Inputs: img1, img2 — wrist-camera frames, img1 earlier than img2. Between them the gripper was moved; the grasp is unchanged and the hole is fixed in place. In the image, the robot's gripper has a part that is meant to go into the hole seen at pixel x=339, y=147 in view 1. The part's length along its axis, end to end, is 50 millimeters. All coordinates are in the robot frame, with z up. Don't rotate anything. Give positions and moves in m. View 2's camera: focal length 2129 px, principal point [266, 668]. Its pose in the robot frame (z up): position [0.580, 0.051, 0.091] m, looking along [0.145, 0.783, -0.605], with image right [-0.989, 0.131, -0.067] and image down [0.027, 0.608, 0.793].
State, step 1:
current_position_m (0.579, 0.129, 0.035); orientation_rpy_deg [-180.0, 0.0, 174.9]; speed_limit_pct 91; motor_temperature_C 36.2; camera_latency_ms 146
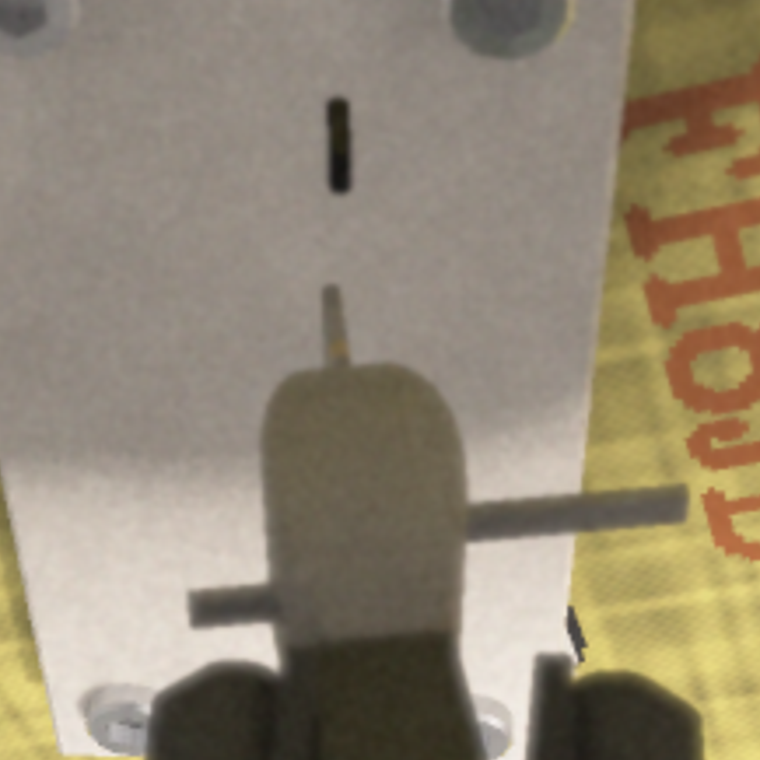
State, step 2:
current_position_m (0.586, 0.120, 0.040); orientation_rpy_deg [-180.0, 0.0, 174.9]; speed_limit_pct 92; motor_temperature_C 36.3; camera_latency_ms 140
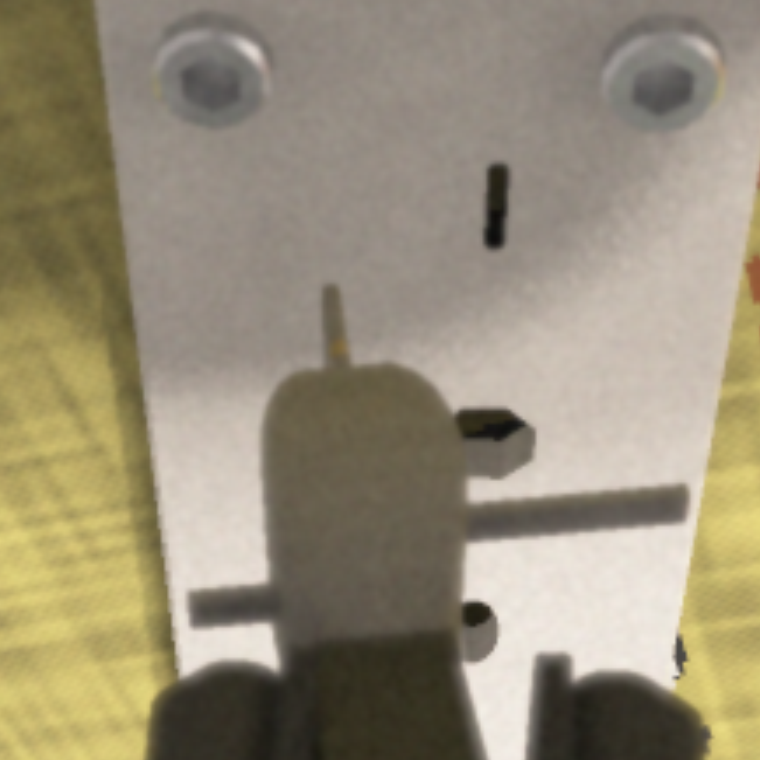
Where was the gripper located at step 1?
(0.579, 0.129, 0.035)
